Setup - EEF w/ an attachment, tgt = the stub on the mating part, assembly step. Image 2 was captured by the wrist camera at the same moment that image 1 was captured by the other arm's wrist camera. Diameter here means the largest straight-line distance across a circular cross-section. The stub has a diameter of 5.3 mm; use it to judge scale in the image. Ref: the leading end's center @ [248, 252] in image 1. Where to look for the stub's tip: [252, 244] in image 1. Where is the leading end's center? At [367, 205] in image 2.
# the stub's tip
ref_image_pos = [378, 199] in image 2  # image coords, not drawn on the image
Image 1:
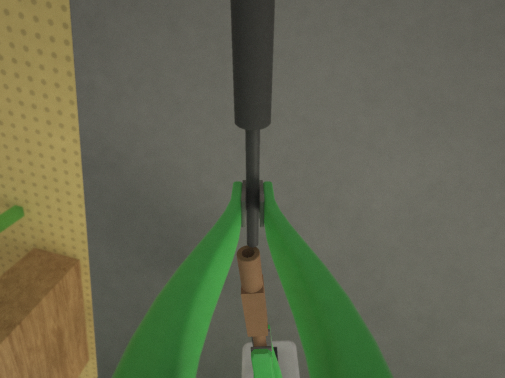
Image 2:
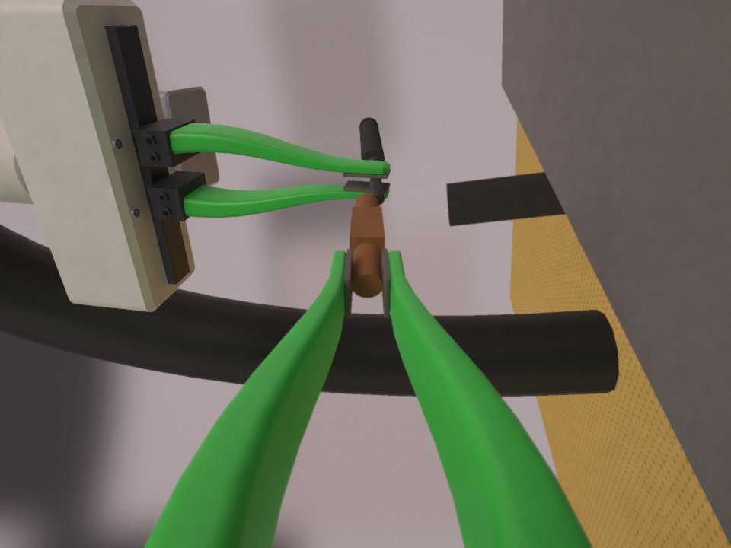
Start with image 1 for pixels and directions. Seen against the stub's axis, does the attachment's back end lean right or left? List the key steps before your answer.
Leading end at [248, 252]
50 mm back along its center line: [257, 321]
If it were straight, that would be at [248, 319]
The difference has a component of 8.3 px right
At about 1.89 px/mm, that's 8.3 / 1.89 = 4.4 mm
Its back end leans asin(4.4 / 50) = 5° that way, so its leading end points left
Final answer: right

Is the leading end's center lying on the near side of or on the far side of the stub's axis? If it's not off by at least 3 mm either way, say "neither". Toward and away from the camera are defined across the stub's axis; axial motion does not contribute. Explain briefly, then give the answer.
Image 1: leading end at [248, 252], stub at [252, 244]
Image 2: leading end at [367, 205], stub at [378, 199]
Let g be the gap along the axis, d the offset away from image 1's camera, and s the offset to the right in image 1
s ≈ -2.1 mm
In image 1 it looks 3.8 mm out along the axis: 0.71 g - 0.7 d - 0.01 s = 3.8
In image 2 it looks -5.0 mm across the axis (right is positive): 0.99 d + 0.14 s = -5.0
Solving: g = 0.6 mm, d = -4.8 mm
Final answer: near side

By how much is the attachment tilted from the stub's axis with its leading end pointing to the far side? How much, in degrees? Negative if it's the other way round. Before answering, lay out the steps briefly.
Leading end at [248, 252]
50 mm back along its center line: [257, 321]
If it were straight, that would be at [248, 319]
The difference has a component of 2.1 px to the near side
At about 1.72 px/mm, that's 2.1 / 1.72 = 1.2 mm
Its back end leans asin(1.2 / 50) = 1° that way, so its leading end points to the far side
Final answer: 1

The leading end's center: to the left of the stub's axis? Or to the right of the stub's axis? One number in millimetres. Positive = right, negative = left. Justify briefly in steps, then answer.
Leading end at [248, 252], stub at [252, 244]
Gap along the axis ≈ 0.6 mm
Pushed straight on, it lands at [248, 251]
Its miss has a component of 4.7 px left
Scale that way ≈ 2.23 px/mm
Offset = 4.7 / 2.23 = 2.1 mm
Final answer: -2.1
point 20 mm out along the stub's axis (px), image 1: [252, 273]
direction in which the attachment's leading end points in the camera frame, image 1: [-0.09, -0.84, -0.54]
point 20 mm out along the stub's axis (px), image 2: [380, 218]
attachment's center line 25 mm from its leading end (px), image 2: [367, 223]
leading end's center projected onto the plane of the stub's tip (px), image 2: [367, 204]

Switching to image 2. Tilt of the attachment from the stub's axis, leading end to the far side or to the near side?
far side

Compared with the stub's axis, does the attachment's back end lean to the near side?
yes
